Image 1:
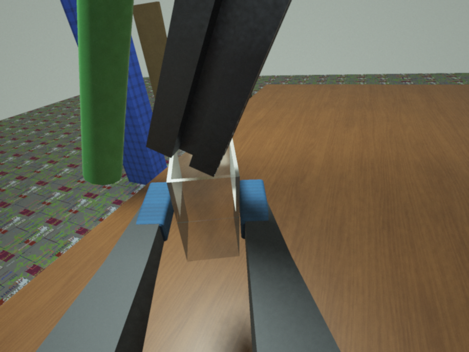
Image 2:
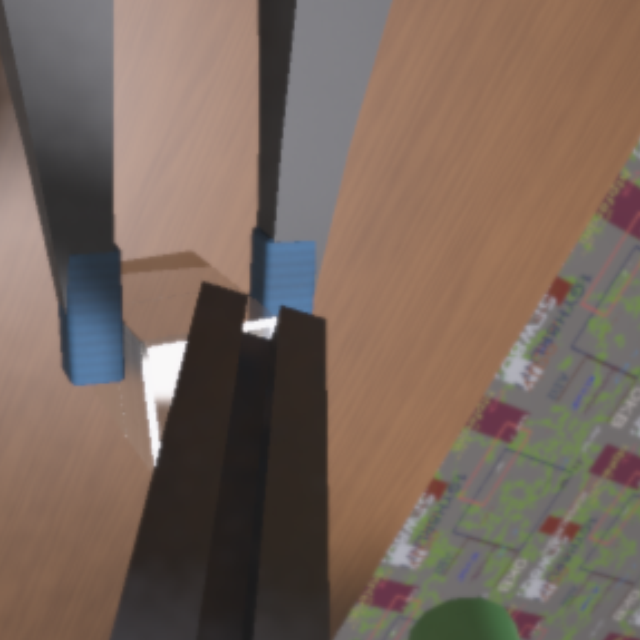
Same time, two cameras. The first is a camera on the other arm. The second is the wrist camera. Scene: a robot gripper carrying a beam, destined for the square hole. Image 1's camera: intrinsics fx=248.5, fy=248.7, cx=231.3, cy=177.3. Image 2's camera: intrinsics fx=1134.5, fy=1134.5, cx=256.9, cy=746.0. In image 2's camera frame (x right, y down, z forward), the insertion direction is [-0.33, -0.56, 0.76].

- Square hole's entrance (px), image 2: (215, 400)
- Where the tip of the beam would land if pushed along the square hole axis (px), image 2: (223, 339)
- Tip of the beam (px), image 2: (247, 361)
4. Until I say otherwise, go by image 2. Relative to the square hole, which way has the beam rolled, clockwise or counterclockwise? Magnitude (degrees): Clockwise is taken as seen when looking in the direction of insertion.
19° clockwise
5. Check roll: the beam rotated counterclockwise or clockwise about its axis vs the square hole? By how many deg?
19° clockwise
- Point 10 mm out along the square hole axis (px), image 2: (234, 420)
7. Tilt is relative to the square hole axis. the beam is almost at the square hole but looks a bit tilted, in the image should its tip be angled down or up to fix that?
its tip should be angled down.
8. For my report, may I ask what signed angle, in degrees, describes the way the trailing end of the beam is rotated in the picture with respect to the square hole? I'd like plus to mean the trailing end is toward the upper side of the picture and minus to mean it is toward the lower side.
-3°
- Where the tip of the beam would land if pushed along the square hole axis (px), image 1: (196, 175)
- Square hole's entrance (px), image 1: (202, 157)
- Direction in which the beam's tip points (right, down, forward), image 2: [0.04, -0.63, 0.77]
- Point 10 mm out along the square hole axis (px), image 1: (200, 133)
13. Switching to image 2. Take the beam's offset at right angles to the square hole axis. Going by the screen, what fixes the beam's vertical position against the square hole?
Bring it lower
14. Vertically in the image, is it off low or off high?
High
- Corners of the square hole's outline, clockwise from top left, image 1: (175, 143), (229, 139), (235, 174), (170, 179)
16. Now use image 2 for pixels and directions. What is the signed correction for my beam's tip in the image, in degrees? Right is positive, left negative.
-22°
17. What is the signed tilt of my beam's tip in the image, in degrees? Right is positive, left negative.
22°
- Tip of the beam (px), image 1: (192, 146)
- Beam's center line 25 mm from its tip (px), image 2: (238, 425)
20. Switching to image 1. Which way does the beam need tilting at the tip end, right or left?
Right
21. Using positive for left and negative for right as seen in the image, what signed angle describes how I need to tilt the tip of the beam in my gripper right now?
-22°
